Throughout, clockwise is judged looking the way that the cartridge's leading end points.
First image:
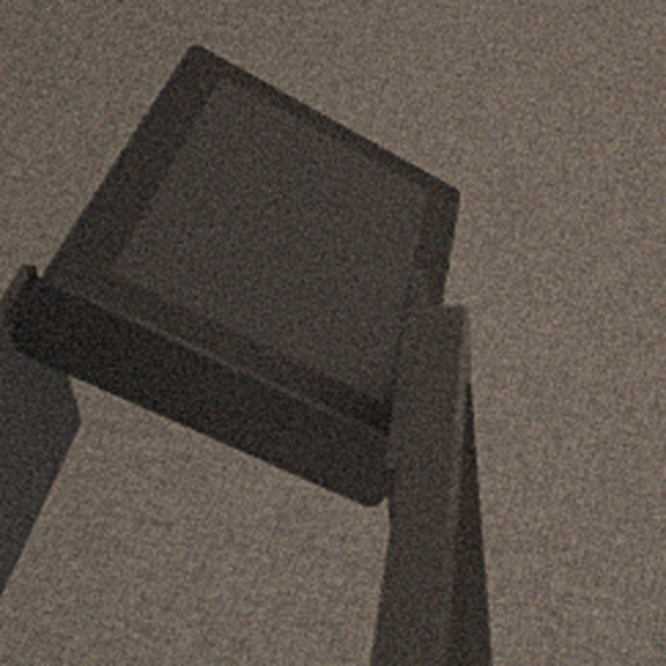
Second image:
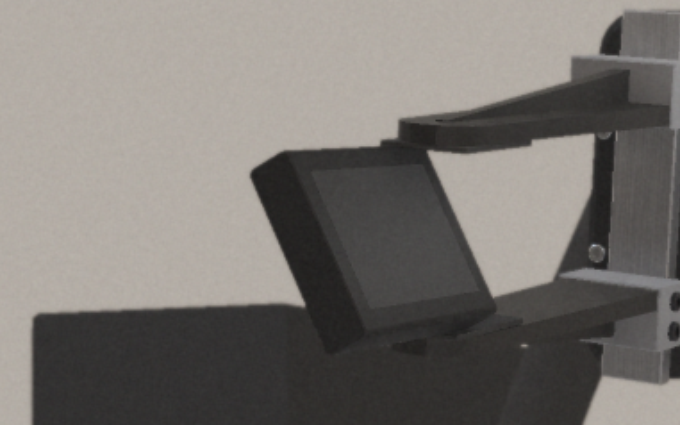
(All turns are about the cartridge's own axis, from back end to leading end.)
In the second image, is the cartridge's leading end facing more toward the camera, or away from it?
Toward
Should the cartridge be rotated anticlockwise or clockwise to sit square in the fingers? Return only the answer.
Anticlockwise
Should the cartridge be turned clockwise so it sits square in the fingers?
No
